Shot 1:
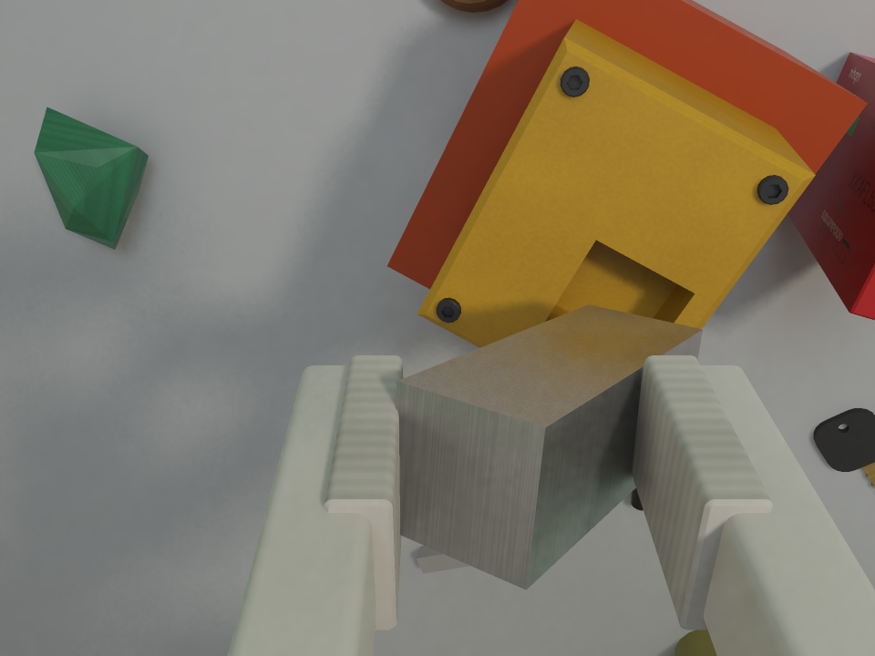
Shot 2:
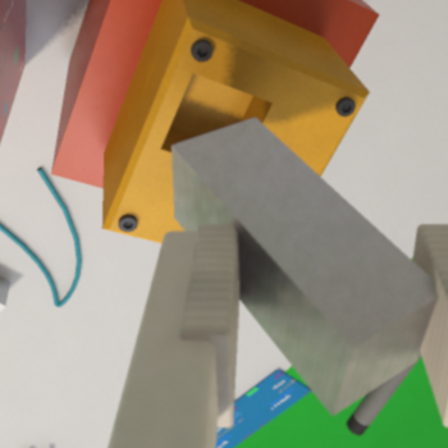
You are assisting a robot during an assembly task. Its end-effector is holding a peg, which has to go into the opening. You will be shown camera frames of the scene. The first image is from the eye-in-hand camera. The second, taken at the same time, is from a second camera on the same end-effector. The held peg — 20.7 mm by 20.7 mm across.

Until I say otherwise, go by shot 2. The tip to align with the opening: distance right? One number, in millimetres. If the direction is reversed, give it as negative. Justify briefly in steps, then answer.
Tip at (214, 168), opening at (216, 126)
Gap along the axis ≈ 23.2 mm
Pushed straight in, it lands at (201, 122)
Its miss has a component of 12.9 px left
Scale that way ≈ 3.92 px/mm
Offset = 12.9 / 3.92 = 3.3 mm
Answer: +3.3

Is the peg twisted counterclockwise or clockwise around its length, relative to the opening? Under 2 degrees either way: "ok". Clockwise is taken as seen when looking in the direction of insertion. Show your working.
Across its tip, its midline runs from (172, 183) to (252, 154)
Matched to the opening, that would run from (176, 165) to (247, 170)
So it's rolled about 26° counterclockwise
Answer: counterclockwise

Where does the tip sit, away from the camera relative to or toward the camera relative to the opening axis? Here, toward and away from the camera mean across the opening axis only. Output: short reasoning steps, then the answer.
Shot 2: tip at (214, 168), opening at (216, 126)
Shot 1: tip at (635, 372), opening at (615, 311)
Let g be the gap along the axis, d the offset away from shot 2's camera, and s the offset to the right in shot 2
s ≈ -3.3 mm
In shot 2 it looks 8.8 mm out along the axis: 0.47 g + 0.88 d + 0.02 s = 8.8
In shot 1 it looks 10.8 mm out along the axis: 0.39 g - 0.91 d + 0.12 s = 10.8
Solving: g = 23.2 mm, d = -2.3 mm
Answer: toward

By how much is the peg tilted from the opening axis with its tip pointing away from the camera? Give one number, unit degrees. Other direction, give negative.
-15

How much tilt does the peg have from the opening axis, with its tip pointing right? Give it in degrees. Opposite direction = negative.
-21

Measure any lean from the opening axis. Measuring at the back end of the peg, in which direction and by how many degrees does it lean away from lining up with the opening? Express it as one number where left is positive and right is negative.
-21°
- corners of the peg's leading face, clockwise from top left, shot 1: (588, 304), (702, 329), (683, 443), (574, 411)
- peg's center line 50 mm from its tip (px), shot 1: (489, 464)
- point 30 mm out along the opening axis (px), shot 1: (614, 380)
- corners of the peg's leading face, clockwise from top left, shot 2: (171, 145), (255, 117), (249, 187), (174, 217)
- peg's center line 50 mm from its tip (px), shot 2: (361, 326)
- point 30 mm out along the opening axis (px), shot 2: (235, 188)
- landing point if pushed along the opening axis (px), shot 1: (633, 319)

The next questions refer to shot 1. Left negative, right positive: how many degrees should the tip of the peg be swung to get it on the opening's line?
-22°

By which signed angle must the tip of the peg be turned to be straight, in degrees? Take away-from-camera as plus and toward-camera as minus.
-13°
